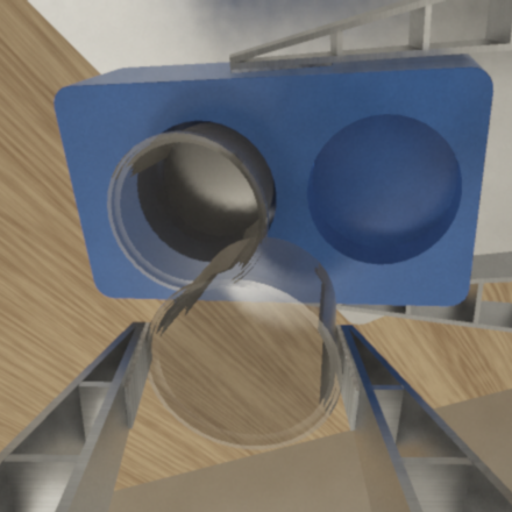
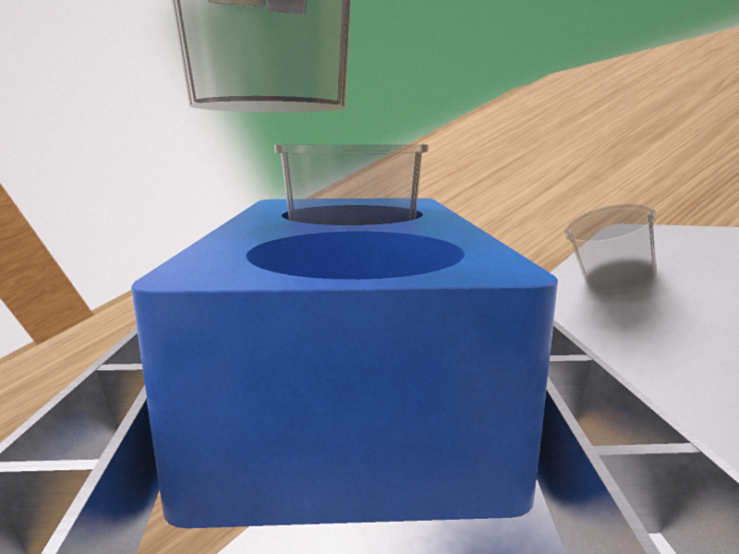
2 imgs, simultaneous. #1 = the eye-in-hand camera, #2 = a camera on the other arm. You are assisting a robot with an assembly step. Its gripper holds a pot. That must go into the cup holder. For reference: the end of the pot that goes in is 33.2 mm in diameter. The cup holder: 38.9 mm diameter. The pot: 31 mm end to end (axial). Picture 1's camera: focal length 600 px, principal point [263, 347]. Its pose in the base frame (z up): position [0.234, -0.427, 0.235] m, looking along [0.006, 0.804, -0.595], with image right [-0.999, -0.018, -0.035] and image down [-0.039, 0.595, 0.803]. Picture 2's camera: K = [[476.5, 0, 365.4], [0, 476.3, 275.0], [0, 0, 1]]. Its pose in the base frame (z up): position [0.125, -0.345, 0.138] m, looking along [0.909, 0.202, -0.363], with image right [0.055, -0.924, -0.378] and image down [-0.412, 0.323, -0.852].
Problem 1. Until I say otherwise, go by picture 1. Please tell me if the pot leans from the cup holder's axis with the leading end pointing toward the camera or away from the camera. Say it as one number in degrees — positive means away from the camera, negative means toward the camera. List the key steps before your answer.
If it were straight, the pot would be seen about 29° from end-on
It's seen about 29° from end-on
Its rear end leans 29 - 29 = 0°
Answer: 0

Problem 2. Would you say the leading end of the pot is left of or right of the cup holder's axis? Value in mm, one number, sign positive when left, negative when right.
21.5

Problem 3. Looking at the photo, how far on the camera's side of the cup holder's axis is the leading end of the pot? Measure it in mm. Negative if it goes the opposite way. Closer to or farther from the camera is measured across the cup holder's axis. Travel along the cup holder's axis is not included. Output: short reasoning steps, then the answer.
Picture 1: leading end at [267, 301], cup holder at [382, 194]
Picture 2: leading end at [269, 107], cup holder at [355, 250]
Let g be the gap along the axis, d the offset away from picture 1's camera, and s the offset to the right in picture 1
s ≈ -21.5 mm
In picture 1 it looks 25.3 mm out along the axis: 0.29 g + 0.93 d + 0.22 s = 25.3
In picture 2 it looks 31.4 mm out along the axis: 0.98 g + 0.05 d - 0.21 s = 31.4
Solving: g = 26.2 mm, d = 24.1 mm
Answer: -24.1
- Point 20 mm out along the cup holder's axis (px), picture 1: [381, 220]
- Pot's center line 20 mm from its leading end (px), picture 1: [251, 344]
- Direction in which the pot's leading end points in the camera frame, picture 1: [0.18, -0.52, 0.84]
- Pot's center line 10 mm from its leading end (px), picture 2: [266, 58]
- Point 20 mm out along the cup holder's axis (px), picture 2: [354, 135]
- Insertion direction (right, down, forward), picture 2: [0.00, 0.96, 0.27]
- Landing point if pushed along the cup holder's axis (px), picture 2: [275, 226]
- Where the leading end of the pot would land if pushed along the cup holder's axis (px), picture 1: [283, 259]
